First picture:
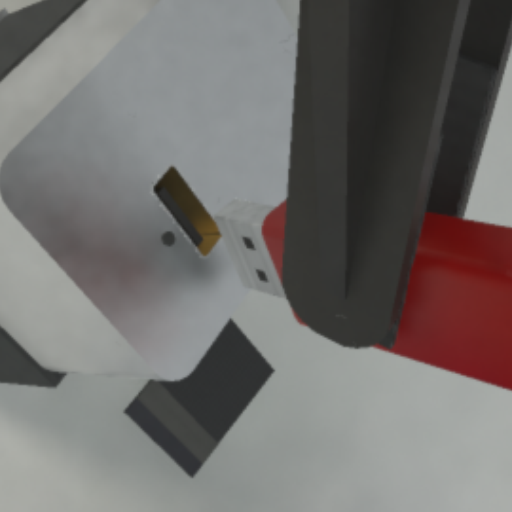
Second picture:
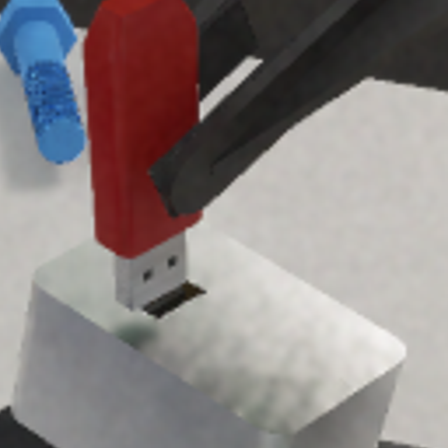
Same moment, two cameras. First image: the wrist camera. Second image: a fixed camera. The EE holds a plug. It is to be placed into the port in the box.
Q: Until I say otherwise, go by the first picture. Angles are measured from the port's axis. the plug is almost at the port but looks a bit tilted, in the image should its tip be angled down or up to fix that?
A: its tip should be angled down.
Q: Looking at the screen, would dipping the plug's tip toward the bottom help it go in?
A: Yes
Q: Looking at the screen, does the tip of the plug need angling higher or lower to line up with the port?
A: Lower
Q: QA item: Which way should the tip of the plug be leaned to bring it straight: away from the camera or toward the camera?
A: The tip should be leaned 2.4° toward the camera.
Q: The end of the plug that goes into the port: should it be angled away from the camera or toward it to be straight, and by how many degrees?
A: Toward the camera, 2.4°
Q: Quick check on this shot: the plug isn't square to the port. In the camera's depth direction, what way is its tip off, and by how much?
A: Away from the camera, 2.4°
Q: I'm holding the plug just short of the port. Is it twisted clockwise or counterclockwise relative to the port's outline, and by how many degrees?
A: Clockwise, 9.0 degrees.
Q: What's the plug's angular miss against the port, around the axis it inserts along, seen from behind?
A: 9.0 degrees clockwise
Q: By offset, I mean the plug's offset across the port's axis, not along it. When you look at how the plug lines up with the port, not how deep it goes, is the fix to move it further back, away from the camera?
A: No
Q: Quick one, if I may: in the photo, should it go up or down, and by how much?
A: Up, 4.8 mm
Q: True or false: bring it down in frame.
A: False
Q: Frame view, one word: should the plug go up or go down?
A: up
